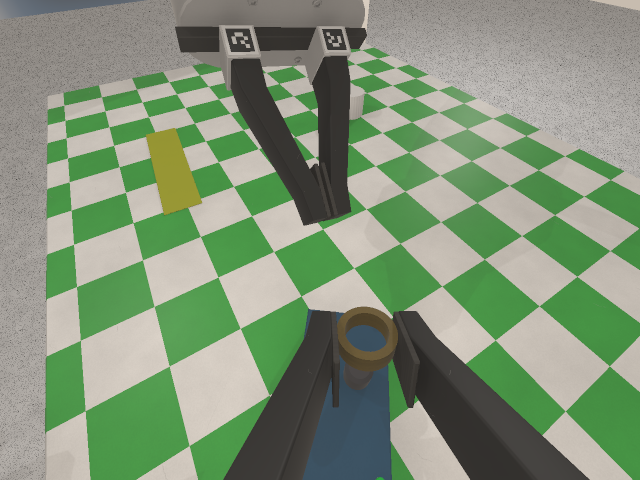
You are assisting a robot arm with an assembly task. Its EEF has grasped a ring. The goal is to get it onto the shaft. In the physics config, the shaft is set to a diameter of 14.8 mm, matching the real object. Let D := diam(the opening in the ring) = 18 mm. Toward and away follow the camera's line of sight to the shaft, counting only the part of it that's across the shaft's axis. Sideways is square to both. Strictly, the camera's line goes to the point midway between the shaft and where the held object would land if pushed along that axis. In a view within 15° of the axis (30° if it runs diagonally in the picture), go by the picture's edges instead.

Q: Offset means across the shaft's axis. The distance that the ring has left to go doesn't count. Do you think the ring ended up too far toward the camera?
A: No
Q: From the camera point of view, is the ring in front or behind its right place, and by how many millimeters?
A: Behind, 1.5 mm
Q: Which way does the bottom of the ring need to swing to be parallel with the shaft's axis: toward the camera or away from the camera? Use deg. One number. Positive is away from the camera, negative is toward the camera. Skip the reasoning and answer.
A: +11
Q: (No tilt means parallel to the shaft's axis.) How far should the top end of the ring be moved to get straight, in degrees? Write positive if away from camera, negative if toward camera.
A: -11°
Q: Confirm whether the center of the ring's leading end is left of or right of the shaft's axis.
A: Left
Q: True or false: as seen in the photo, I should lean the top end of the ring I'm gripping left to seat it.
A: False
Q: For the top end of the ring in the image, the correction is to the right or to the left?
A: right
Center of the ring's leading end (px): (365, 343)
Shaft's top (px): (359, 367)
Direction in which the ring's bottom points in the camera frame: [0.02, 0.78, 0.63]
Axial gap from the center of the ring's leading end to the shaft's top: 30.6 mm
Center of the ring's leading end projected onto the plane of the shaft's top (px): (358, 363)
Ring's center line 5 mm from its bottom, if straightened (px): (366, 339)
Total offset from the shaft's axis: 2.0 mm
